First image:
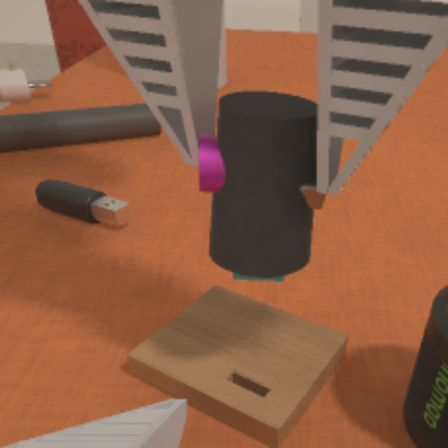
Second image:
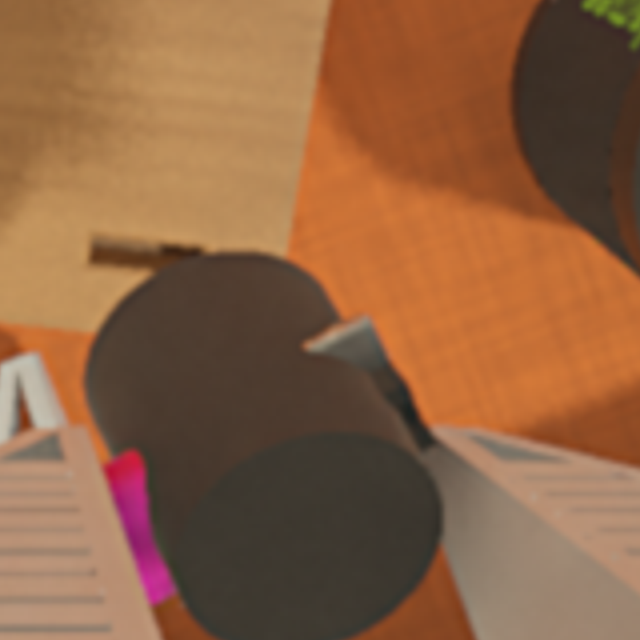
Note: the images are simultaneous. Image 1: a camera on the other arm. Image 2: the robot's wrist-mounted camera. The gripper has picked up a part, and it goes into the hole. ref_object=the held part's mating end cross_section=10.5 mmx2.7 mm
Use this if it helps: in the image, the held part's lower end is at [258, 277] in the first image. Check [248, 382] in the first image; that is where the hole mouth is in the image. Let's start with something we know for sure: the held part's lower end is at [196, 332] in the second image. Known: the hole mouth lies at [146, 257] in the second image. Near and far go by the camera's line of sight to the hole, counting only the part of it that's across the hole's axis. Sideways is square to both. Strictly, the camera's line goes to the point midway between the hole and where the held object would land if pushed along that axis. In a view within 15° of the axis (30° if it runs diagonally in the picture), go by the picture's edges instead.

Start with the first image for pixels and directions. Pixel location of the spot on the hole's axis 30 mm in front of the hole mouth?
[247, 278]
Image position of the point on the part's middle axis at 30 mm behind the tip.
[268, 131]
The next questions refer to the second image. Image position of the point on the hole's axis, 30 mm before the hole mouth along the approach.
[187, 378]
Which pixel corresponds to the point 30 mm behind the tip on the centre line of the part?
[291, 510]
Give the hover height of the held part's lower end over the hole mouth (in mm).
28.5 mm
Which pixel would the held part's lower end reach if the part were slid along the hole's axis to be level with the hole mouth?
[155, 224]
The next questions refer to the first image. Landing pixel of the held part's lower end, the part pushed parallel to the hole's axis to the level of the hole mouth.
[257, 374]
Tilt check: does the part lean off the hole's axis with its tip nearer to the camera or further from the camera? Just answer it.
further
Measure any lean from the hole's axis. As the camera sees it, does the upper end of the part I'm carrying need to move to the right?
No
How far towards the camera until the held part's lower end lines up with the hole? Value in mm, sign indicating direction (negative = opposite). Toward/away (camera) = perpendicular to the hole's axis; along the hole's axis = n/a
2.6
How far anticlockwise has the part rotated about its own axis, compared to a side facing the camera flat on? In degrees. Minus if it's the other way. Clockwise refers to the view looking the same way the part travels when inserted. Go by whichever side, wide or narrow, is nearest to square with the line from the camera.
4.1
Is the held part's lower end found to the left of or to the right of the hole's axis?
right
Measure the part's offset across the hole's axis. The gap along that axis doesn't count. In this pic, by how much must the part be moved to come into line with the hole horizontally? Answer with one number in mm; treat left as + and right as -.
+2.2 mm
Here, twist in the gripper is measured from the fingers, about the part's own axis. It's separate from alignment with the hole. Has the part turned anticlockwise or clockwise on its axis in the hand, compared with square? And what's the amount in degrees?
anticlockwise, 27.5°
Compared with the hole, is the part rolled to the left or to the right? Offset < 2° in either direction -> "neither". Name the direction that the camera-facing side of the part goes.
right
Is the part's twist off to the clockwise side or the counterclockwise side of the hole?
counterclockwise
